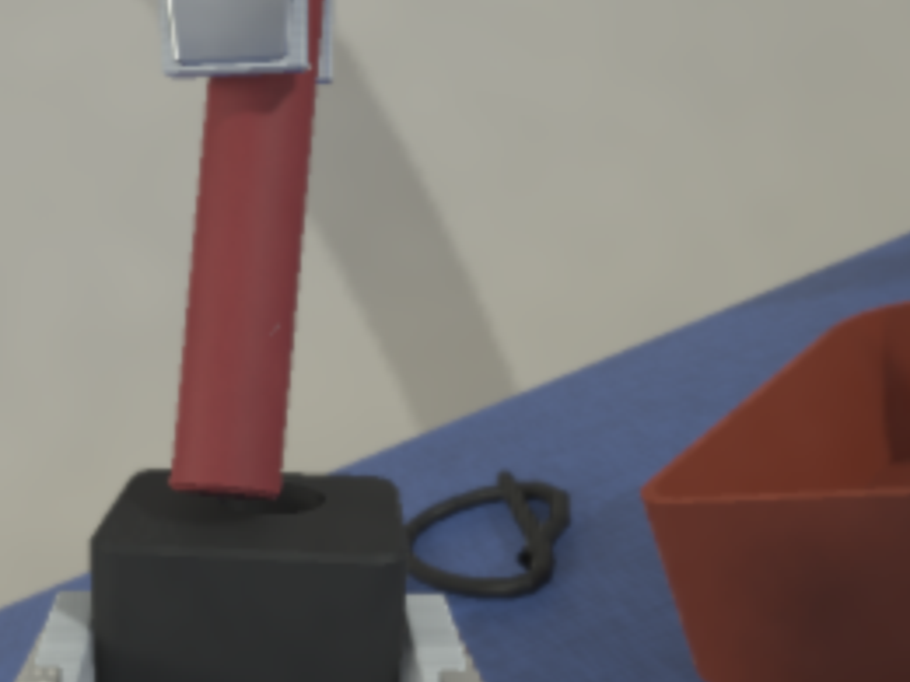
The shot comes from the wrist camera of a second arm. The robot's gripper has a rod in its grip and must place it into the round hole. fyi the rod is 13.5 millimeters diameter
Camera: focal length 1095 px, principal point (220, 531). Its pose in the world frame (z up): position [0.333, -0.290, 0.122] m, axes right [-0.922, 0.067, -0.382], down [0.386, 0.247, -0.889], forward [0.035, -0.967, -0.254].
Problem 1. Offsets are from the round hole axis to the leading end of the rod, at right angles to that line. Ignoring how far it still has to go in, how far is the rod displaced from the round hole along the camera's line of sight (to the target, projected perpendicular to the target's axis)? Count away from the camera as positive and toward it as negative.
-8.7 mm
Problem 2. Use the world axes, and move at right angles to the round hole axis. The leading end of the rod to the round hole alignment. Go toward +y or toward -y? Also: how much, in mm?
8.1 mm -y
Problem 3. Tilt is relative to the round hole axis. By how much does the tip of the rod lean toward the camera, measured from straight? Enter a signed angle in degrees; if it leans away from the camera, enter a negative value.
21.6°
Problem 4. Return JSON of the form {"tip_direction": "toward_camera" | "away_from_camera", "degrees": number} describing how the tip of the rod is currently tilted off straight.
{"tip_direction": "toward_camera", "degrees": 21.6}
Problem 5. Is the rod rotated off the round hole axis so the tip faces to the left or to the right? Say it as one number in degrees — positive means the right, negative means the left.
-4.4
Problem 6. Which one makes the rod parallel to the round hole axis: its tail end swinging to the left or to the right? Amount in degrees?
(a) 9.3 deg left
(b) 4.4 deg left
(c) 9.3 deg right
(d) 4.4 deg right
b
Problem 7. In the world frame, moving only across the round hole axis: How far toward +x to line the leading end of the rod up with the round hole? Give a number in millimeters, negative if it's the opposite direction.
-6.5
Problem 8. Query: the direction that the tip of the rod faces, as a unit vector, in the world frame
[0.47, 0.27, -0.84]
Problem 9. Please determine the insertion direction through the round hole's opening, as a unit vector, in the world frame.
[0.38, -0.09, -0.92]
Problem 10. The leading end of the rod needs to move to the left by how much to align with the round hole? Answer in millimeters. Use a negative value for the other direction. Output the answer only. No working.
-5.9
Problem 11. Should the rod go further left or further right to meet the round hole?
right
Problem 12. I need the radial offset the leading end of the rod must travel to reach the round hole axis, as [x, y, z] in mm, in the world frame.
[-6.5, -8.1, -1.9]
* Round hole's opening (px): (271, 497)
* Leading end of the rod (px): (224, 495)
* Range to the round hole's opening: 14.2 cm
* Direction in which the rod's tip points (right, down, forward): [-0.09, 1.00, -0.03]
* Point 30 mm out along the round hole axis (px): (276, 260)
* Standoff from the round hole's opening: 3.0 mm
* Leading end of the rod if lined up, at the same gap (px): (271, 475)
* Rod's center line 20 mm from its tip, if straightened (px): (225, 330)
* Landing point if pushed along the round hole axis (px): (224, 518)
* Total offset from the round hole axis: 10.5 mm
